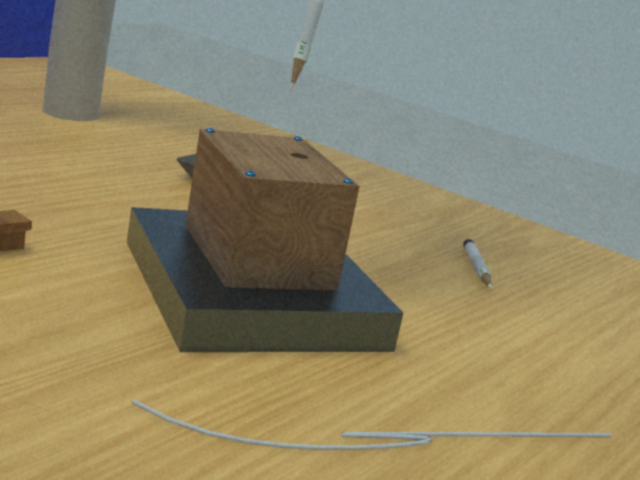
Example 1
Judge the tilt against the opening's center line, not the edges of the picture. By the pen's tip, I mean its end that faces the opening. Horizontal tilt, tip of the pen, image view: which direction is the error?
Left
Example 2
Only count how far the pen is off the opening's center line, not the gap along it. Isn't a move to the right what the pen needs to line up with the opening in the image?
Yes
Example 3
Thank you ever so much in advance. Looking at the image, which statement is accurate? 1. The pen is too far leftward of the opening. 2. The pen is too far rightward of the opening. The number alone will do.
1
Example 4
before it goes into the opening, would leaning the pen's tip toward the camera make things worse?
yes
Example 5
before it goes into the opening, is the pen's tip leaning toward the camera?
yes
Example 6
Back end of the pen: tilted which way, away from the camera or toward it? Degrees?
Away from the camera, 21°
